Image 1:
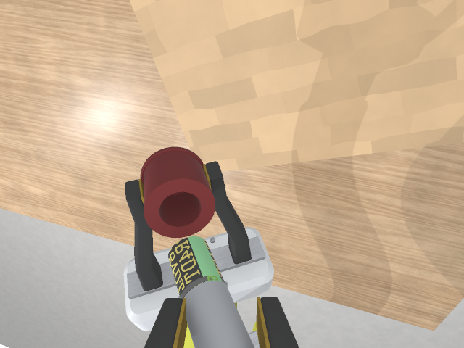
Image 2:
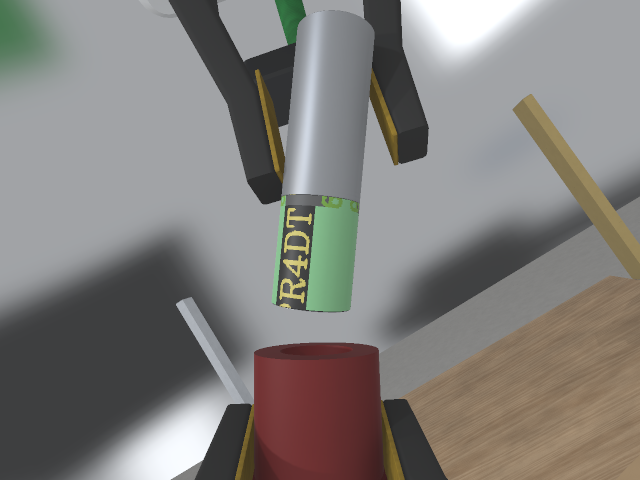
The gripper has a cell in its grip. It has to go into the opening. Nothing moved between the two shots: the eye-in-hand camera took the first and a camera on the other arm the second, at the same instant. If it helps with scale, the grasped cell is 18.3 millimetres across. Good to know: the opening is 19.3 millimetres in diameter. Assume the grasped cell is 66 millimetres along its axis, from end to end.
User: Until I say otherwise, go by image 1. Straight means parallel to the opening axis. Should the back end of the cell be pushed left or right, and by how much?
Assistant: Left, 7°
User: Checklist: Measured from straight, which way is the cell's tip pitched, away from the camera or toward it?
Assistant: The tip is pitched 5° toward the camera.
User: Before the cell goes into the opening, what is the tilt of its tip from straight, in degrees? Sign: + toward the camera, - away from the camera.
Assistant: +5°
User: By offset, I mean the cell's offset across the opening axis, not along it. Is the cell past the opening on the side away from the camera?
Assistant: Yes
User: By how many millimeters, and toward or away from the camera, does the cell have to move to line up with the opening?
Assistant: 14.8 mm toward the camera.
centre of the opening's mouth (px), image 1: (180, 209)
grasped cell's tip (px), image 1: (188, 251)
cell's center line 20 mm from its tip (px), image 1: (201, 287)
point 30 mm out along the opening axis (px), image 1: (190, 255)
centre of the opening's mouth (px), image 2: (316, 349)
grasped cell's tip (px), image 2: (310, 306)
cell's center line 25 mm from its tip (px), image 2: (320, 199)
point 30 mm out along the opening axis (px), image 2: (313, 237)
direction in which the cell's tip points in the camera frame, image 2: [-0.09, 1.00, -0.03]
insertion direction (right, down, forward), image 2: [0.03, 0.99, -0.13]
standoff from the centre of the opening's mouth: 11.8 mm
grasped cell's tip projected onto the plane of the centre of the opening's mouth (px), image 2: (312, 358)
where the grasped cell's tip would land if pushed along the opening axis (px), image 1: (184, 234)
